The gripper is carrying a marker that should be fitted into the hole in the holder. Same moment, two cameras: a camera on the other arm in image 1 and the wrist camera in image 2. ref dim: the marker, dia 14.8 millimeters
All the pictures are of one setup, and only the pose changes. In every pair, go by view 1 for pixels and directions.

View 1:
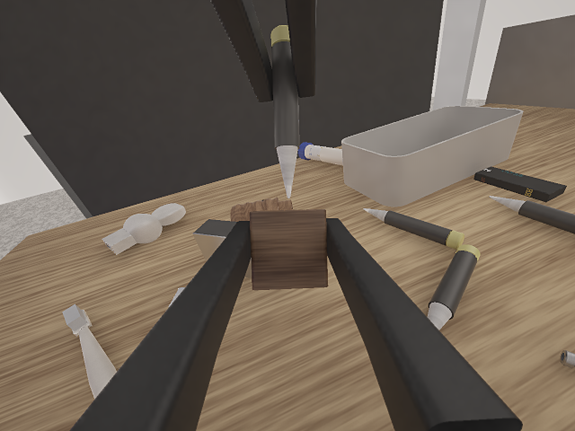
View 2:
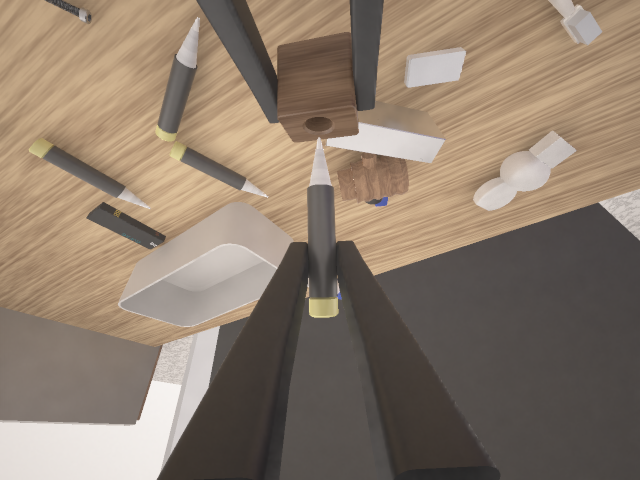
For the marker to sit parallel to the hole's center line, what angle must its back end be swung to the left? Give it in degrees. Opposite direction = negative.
0
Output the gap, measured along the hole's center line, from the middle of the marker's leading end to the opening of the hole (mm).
7.0

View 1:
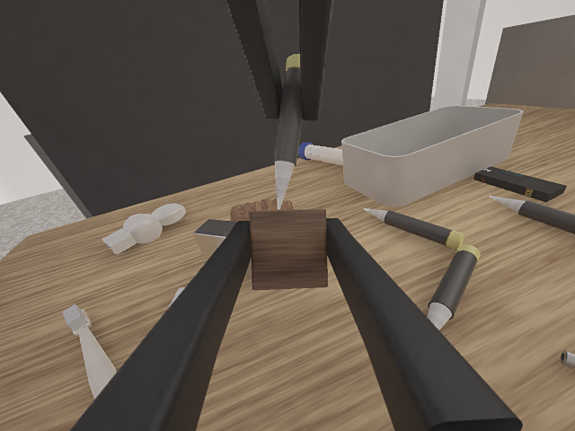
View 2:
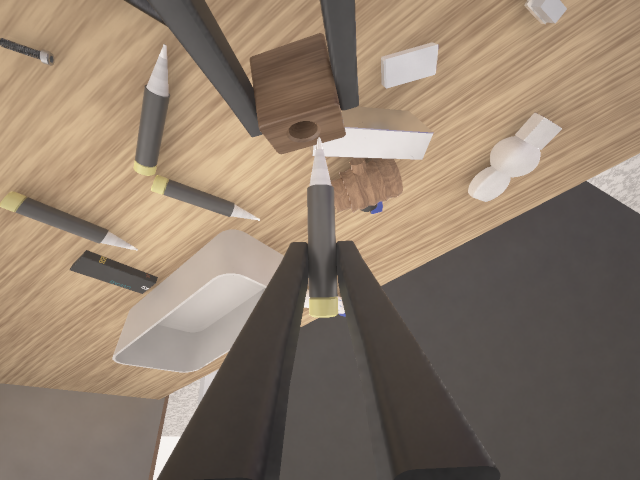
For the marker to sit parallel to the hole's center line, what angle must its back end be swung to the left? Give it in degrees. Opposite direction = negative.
9
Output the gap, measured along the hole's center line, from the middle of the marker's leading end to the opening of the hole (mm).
0.3

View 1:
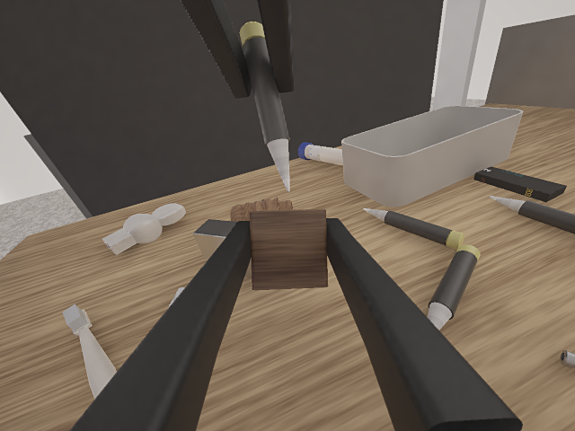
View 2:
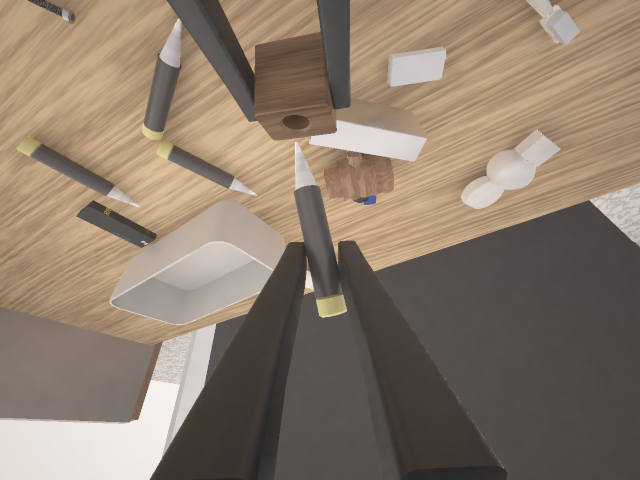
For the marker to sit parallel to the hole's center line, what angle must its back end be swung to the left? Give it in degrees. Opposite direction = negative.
-11
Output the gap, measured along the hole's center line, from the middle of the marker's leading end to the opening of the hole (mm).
10.9
